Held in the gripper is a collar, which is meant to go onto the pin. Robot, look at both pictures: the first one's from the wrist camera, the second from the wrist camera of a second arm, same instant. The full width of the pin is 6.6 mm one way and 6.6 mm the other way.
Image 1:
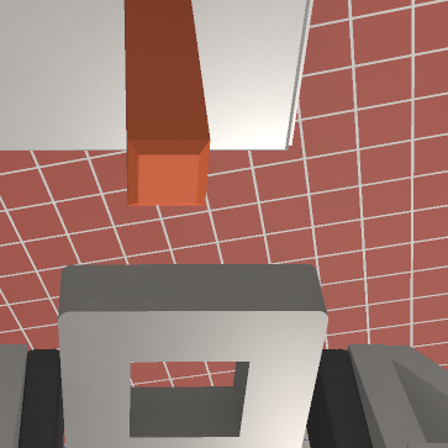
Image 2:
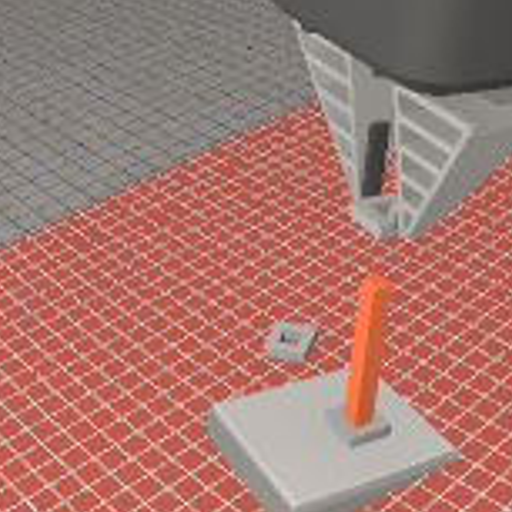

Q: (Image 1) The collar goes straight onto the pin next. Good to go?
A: Yes. It's lined up and straight, so push it straight on.
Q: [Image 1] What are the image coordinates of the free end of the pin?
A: (168, 179)
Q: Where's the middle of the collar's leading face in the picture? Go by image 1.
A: (183, 350)
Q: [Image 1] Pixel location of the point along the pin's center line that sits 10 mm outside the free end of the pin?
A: (173, 260)
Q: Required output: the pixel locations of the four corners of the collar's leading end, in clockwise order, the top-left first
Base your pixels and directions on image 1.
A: (60, 261), (317, 260), (286, 425), (69, 426)
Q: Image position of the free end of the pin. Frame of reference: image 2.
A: (377, 280)
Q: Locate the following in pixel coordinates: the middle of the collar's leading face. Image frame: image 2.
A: (385, 222)
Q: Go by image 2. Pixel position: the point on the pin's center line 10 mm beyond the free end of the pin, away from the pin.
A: (381, 250)
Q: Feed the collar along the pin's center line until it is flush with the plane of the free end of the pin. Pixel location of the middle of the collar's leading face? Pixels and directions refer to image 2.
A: (377, 280)
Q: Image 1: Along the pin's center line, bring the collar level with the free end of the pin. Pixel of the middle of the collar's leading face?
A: (170, 180)
